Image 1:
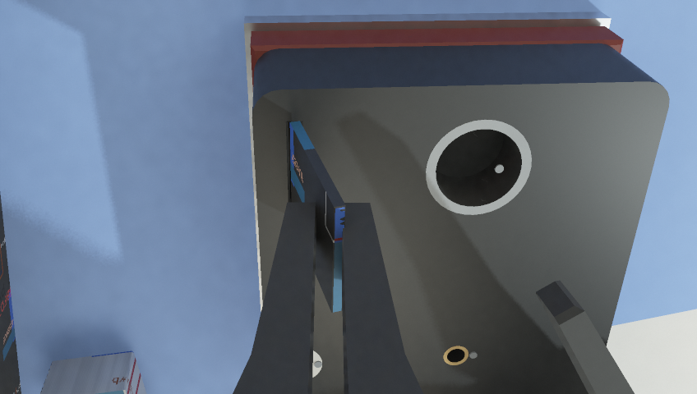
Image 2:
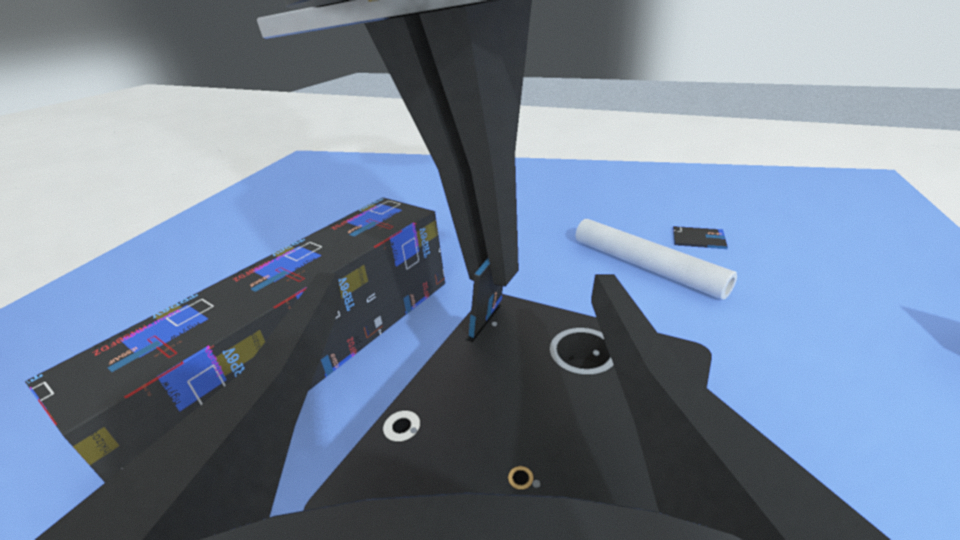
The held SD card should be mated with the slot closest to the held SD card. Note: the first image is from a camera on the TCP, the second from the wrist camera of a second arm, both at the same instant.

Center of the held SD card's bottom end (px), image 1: (295, 171)
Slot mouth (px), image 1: (295, 175)
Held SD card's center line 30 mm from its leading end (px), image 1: (335, 255)
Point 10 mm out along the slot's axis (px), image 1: (297, 198)
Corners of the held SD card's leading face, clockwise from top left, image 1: (289, 121), (299, 120), (300, 216), (291, 217)
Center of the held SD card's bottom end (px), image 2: (485, 317)
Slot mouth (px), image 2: (484, 321)
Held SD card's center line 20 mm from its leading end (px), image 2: (490, 280)
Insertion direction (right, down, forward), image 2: [0.08, 0.84, 0.54]
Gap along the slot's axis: 1 mm
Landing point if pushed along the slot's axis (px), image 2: (485, 319)
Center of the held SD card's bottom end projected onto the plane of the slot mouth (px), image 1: (295, 168)
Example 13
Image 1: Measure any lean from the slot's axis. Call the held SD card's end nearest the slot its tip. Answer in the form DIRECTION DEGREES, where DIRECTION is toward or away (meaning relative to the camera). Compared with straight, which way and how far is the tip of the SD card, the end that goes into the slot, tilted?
toward 4.2
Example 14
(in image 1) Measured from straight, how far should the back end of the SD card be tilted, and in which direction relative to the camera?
4.2°, toward the camera
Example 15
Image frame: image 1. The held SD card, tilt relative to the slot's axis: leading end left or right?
Left
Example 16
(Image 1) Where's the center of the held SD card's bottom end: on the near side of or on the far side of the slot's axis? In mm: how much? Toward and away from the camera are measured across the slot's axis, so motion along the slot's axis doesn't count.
Near side, 2 mm
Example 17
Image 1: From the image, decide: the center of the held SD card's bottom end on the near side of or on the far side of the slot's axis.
Near side
